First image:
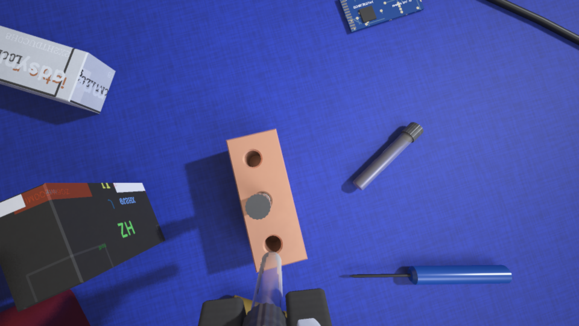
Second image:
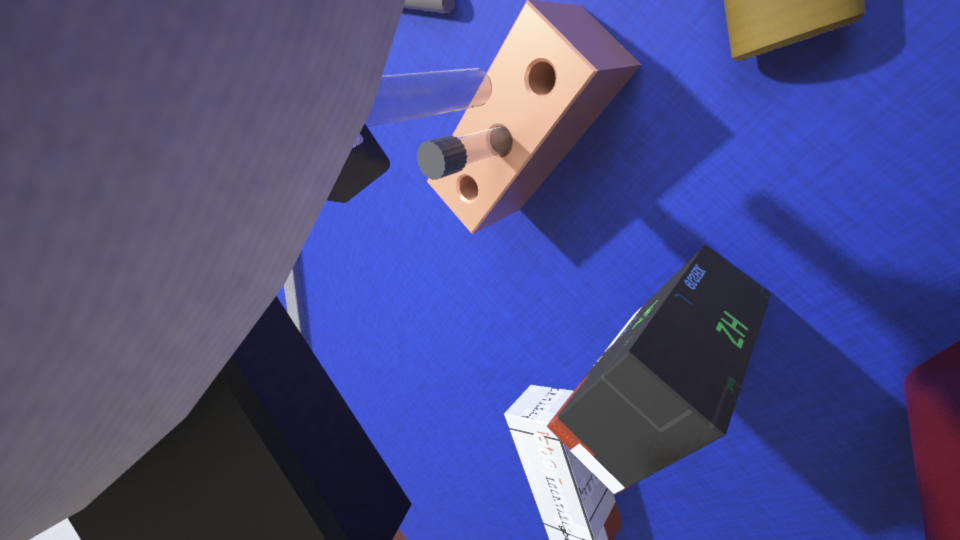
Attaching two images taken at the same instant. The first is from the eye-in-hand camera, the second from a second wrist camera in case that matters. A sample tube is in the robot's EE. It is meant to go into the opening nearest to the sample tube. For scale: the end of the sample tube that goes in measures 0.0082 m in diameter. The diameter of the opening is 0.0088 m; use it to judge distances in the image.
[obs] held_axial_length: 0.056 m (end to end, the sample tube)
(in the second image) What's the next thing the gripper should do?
It's lined up and straight, so slide it straight in.

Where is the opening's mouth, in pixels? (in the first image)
(272, 244)

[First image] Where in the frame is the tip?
(271, 261)

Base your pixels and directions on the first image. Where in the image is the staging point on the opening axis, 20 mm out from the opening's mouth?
(271, 255)

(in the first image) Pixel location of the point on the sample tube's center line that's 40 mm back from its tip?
(267, 310)

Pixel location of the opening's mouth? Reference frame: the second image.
(540, 78)

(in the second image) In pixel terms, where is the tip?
(479, 87)

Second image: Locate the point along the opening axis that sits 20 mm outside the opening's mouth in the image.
(498, 84)

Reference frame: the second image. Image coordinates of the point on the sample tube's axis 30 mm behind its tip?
(379, 100)

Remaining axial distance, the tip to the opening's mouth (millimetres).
27.6 mm

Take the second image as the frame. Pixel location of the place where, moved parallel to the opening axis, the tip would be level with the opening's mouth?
(540, 78)

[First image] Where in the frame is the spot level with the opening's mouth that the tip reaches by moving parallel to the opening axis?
(272, 244)
